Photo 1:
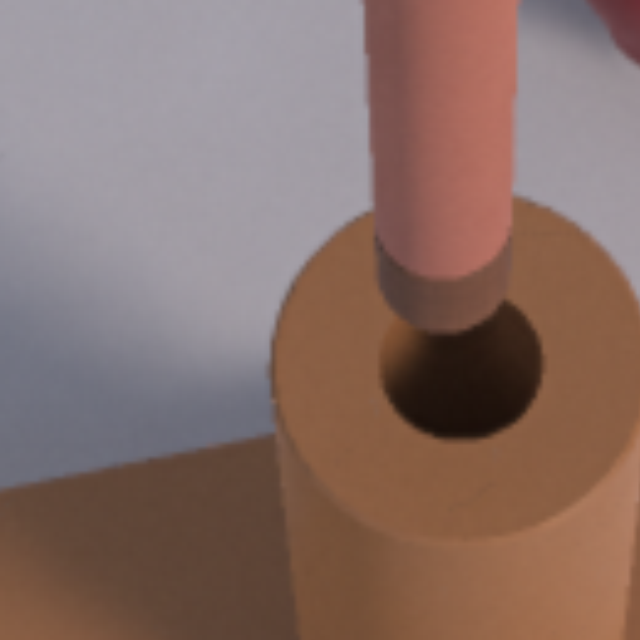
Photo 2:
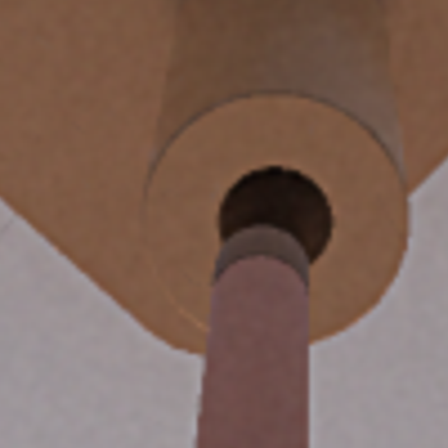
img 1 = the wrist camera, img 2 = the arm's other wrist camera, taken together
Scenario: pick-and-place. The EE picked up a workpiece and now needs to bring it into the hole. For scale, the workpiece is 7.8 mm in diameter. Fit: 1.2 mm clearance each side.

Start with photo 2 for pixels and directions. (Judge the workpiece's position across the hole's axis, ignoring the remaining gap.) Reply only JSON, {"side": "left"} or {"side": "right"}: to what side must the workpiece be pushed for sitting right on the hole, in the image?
{"side": "right"}
